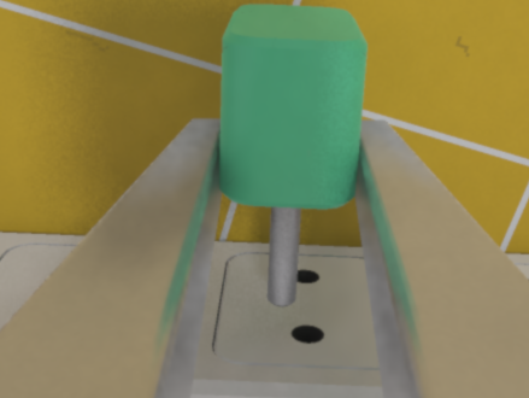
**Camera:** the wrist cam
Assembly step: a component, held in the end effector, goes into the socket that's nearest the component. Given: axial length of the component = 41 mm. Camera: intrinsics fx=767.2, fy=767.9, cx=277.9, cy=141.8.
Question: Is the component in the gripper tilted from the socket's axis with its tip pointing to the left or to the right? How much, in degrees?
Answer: 0°
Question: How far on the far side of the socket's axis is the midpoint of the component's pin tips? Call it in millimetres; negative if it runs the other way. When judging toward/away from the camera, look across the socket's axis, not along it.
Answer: -2.8
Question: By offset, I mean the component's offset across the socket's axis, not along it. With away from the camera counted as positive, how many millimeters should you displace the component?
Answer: 2.8 mm
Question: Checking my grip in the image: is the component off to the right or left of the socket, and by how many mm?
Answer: Left, 4.4 mm
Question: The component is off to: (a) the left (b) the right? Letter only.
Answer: a
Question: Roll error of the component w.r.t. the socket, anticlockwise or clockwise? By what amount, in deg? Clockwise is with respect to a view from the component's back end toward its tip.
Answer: 0°
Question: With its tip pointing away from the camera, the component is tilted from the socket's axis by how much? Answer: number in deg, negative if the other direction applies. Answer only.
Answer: 0
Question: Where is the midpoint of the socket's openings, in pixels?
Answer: (306, 303)
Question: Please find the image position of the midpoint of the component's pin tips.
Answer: (281, 271)
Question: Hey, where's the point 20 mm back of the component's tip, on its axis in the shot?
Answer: (287, 156)
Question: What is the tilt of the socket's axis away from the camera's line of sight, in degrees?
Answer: 60
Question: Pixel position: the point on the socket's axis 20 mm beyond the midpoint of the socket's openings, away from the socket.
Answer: (312, 194)
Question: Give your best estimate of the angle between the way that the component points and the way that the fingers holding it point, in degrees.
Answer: 97
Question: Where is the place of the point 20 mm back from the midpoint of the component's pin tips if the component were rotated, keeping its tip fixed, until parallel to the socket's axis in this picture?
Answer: (287, 156)
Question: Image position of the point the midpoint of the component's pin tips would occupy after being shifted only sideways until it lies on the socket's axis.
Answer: (308, 265)
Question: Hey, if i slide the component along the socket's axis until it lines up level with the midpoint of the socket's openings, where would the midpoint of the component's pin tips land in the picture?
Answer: (280, 310)
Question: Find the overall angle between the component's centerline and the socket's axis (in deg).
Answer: 0
